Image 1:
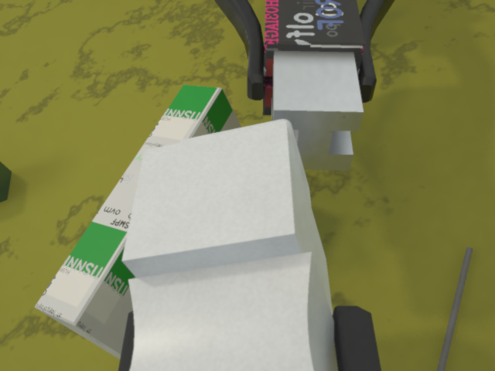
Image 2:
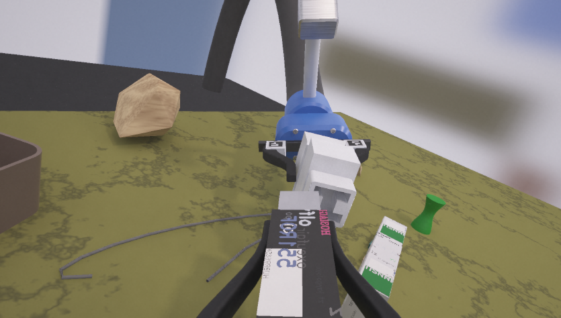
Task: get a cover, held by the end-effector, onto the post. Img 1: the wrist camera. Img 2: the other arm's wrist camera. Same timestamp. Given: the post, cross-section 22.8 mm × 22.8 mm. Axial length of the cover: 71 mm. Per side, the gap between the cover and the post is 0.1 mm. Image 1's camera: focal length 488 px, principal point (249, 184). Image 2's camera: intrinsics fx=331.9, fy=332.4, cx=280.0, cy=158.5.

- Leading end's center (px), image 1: (247, 167)
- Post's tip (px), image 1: (314, 142)
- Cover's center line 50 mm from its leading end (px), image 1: (246, 349)
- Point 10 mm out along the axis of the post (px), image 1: (315, 169)
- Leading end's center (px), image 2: (327, 205)
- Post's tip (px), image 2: (299, 207)
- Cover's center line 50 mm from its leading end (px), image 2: (320, 170)
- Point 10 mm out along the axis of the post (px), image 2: (299, 199)
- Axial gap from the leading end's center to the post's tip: 7.6 mm
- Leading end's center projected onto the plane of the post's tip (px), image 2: (328, 211)
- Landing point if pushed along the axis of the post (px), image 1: (248, 147)

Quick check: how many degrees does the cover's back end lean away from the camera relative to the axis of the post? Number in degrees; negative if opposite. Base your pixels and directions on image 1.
-2

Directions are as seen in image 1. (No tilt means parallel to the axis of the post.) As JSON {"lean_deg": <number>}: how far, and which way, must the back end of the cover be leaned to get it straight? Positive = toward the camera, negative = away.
{"lean_deg": -2}

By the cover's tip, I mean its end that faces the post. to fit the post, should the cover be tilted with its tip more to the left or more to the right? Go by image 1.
right

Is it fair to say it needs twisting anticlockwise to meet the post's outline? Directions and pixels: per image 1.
No

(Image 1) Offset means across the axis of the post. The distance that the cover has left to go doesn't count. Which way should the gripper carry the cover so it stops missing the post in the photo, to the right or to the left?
It should carry it to the right.

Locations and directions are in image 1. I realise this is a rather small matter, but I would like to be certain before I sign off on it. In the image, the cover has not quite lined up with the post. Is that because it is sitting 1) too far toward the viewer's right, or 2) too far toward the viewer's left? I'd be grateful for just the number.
2

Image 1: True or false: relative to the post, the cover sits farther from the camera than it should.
True

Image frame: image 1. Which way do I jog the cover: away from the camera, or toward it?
toward

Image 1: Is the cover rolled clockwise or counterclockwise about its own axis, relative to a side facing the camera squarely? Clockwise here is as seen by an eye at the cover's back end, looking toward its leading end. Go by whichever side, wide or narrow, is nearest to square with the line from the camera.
Counterclockwise

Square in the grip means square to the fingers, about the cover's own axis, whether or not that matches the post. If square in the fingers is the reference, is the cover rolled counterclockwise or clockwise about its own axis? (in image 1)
Counterclockwise

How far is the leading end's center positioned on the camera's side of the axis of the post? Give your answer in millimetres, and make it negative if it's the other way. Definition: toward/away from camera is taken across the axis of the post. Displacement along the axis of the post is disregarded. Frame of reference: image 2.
-4.1

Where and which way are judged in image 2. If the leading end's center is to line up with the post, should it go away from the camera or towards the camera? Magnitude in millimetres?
Towards, 4.1 mm
